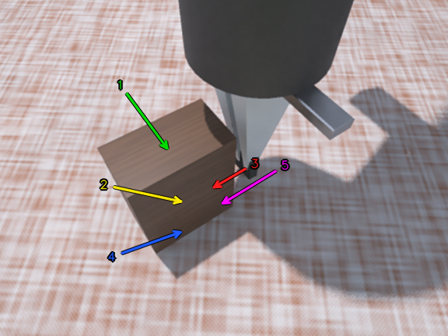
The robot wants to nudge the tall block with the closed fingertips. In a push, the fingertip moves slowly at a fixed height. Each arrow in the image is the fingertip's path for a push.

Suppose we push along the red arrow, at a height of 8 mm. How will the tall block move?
It slides along with almost no turn.
